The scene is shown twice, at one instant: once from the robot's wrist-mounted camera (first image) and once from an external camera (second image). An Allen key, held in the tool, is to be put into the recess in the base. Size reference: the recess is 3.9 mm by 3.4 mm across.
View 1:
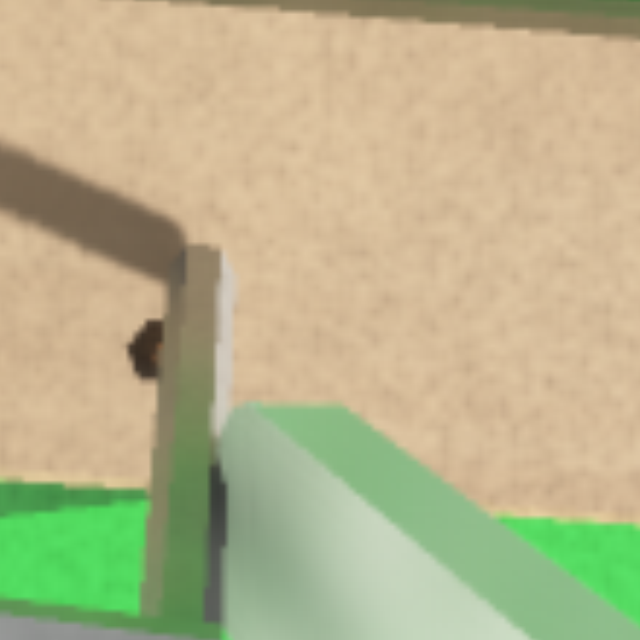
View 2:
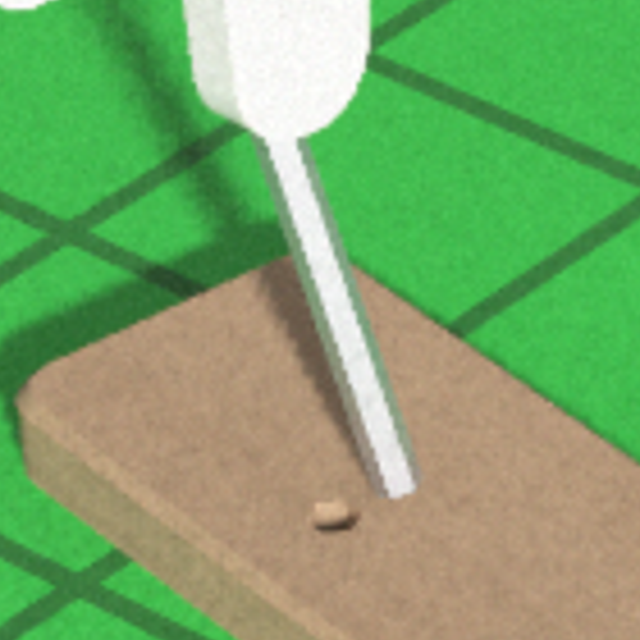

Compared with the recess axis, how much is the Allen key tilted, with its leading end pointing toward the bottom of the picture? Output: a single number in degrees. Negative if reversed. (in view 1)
-2.4
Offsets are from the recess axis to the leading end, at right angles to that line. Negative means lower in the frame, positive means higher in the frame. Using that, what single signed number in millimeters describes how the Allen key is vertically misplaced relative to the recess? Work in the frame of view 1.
+4.5 mm
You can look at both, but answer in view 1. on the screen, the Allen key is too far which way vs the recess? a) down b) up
b
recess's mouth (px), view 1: [162, 350]
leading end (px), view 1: [201, 270]
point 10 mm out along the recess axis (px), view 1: [225, 414]
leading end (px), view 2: [400, 489]
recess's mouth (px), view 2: [333, 516]
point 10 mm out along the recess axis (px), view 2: [323, 389]
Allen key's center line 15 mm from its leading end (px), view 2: [328, 282]
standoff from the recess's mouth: 0.6 mm
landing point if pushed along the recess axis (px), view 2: [401, 496]
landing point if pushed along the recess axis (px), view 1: [198, 267]
